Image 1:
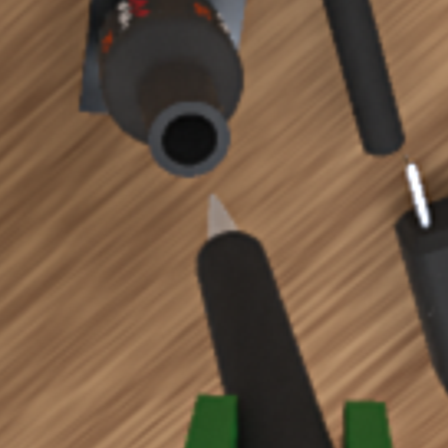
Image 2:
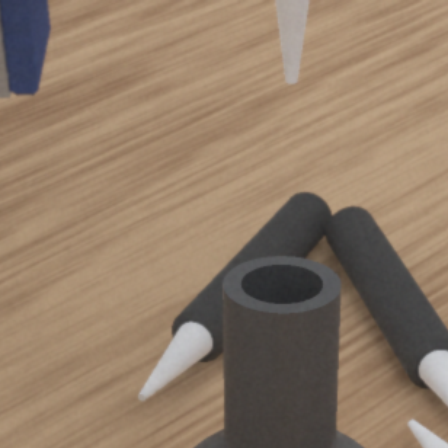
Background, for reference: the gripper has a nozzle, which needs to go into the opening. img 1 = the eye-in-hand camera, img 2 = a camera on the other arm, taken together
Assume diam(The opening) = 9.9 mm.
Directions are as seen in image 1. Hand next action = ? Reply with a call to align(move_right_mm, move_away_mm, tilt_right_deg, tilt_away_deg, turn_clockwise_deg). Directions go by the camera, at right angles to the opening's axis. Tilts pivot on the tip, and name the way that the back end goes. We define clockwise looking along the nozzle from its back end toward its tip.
align(-0.9, 0.1, 0, 0, 0)
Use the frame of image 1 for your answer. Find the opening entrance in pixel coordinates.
(189, 139)
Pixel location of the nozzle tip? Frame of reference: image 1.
(212, 198)
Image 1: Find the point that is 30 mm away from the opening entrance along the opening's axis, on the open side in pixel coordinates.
(211, 213)
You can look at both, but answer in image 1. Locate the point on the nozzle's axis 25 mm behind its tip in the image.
(234, 275)
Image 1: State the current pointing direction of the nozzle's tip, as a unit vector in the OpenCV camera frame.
[-0.17, -0.37, 0.91]
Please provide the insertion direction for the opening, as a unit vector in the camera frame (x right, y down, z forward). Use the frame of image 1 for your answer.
[-0.18, -0.37, 0.91]
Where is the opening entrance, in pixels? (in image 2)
(282, 283)
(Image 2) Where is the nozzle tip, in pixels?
(291, 81)
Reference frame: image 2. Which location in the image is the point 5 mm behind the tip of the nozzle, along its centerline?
(291, 38)
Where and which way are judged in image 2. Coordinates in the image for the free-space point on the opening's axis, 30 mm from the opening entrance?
(285, 43)
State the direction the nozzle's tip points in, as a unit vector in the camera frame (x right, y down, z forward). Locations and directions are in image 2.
[-0.01, 0.83, 0.56]
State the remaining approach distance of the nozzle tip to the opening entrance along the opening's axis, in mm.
25.4 mm
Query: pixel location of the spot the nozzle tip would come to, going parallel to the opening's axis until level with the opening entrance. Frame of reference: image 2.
(288, 282)
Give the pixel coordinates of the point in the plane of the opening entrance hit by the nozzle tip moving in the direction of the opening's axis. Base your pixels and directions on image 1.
(194, 137)
